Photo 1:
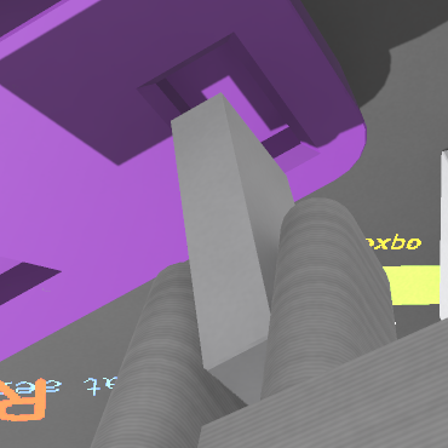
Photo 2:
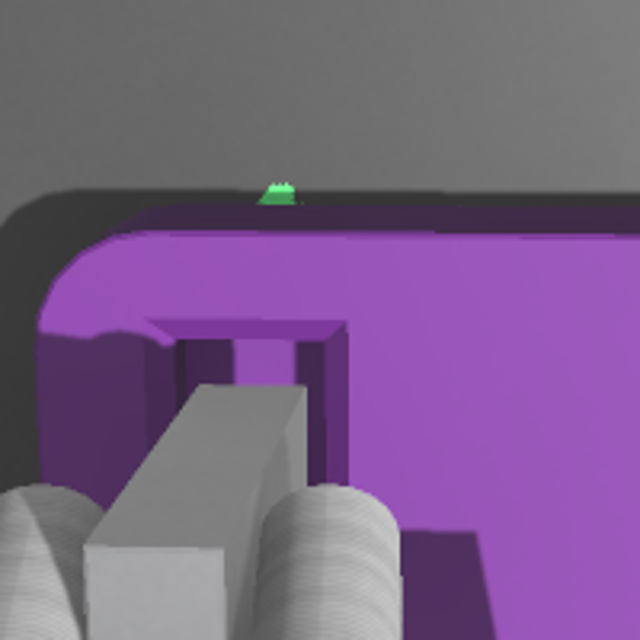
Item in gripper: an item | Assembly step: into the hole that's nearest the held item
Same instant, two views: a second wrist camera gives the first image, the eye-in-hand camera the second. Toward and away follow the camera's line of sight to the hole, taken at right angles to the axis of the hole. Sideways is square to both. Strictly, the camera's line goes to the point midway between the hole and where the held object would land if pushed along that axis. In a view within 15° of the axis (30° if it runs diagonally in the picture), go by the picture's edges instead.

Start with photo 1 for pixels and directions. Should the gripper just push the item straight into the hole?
Yes. It's lined up and straight, so guide it straight in.

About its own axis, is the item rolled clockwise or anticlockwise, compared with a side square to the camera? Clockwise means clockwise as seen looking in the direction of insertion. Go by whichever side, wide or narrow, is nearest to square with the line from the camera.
Anticlockwise

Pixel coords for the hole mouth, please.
(234,123)

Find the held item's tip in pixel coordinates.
(231,148)

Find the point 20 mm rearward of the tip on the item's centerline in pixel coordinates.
(252,248)

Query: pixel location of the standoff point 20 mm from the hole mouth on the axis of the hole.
(255,216)

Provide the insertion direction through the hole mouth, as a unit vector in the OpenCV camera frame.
[-0.23, -0.62, 0.75]

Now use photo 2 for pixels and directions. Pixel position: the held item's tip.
(255,503)

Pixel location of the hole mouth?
(248,484)

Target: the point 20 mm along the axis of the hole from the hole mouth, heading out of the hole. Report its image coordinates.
(207,562)

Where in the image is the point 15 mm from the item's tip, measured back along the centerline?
(226,564)

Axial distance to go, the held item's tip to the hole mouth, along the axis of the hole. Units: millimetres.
5.1 mm

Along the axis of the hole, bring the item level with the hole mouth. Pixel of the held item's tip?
(264,485)

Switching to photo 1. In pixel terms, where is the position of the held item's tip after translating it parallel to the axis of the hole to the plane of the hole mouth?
(226,127)

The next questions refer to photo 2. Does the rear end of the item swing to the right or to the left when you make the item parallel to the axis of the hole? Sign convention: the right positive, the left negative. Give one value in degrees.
0
